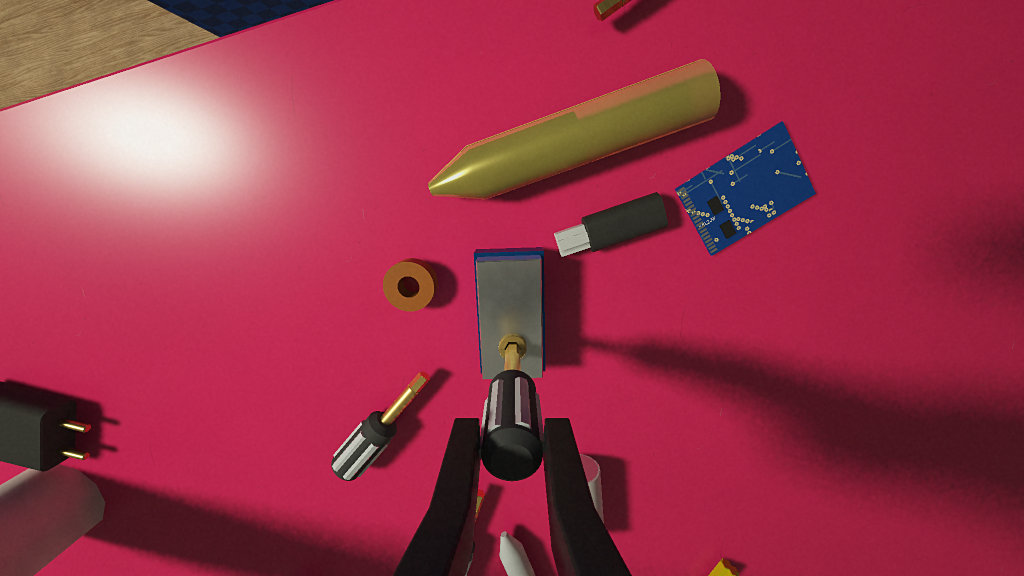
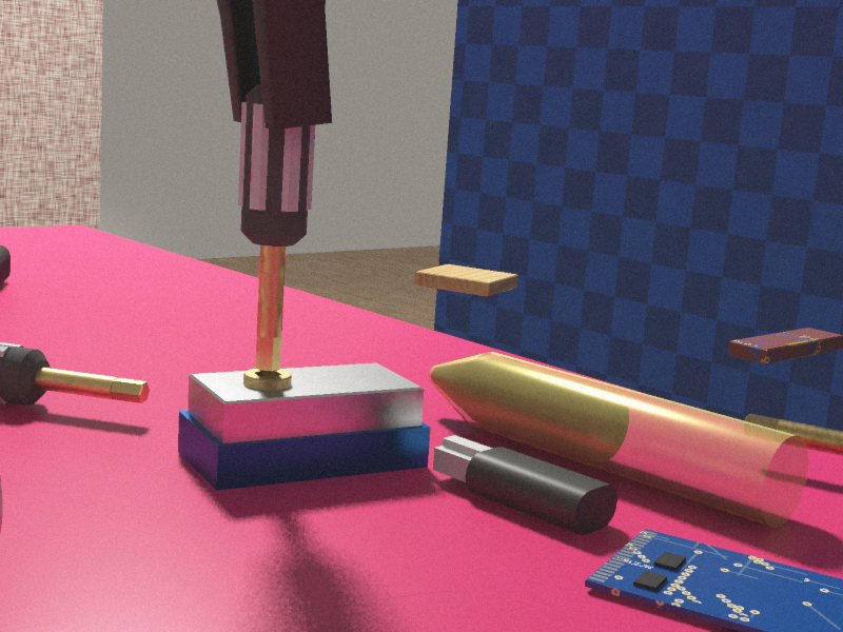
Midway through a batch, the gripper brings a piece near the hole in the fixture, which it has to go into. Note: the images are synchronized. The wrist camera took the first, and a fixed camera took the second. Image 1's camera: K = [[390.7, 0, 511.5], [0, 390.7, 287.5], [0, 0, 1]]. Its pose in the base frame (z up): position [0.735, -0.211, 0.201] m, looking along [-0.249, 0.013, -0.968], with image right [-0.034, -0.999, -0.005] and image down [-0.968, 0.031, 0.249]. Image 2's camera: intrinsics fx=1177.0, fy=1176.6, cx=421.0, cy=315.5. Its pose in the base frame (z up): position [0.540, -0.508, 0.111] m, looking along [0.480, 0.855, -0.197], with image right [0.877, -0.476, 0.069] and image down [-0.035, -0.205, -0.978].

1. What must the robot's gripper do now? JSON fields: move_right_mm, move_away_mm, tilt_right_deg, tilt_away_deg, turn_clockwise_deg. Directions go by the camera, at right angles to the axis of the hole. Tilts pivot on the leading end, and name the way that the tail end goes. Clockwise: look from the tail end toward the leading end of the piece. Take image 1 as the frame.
{"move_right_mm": -0.1, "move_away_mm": -0.1, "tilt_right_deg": 0, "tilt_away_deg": 0, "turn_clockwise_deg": -2}
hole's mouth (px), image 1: [512, 348]
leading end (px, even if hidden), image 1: [512, 349]
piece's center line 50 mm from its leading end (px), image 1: [512, 407]
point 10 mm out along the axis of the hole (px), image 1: [512, 357]
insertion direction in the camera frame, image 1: [0.01, -0.25, 0.97]
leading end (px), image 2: [267, 369]
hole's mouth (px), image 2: [267, 373]
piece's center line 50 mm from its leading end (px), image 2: [275, 191]
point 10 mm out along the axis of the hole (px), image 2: [269, 339]
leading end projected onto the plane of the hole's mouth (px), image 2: [267, 373]
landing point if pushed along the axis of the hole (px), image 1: [512, 348]
